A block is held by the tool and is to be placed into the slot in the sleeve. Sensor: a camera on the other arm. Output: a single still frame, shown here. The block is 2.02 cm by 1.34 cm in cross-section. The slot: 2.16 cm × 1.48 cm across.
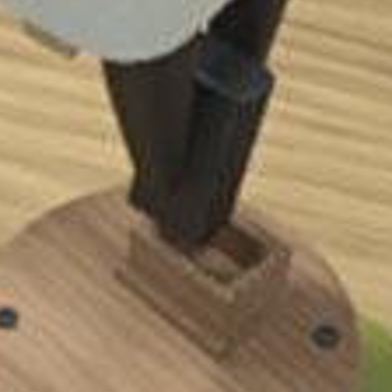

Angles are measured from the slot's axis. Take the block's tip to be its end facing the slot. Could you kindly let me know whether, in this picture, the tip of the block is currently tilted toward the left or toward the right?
The tip is tilted toward the left.
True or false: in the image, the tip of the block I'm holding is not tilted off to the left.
False
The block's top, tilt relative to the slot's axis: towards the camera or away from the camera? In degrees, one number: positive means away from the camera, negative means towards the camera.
9
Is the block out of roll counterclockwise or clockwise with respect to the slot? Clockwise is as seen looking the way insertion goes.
Counterclockwise
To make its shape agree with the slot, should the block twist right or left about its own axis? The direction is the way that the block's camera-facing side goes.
Left
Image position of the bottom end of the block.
[177, 213]
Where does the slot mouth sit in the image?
[211, 236]
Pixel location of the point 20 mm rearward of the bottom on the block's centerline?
[198, 140]
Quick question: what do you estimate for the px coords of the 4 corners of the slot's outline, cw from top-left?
[151, 225], [199, 191], [272, 247], [224, 284]
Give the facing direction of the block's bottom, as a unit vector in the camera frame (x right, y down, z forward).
[-0.13, 0.68, 0.72]
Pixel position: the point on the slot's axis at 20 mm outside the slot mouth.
[222, 174]
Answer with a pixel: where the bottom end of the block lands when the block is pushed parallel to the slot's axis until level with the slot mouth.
[174, 234]
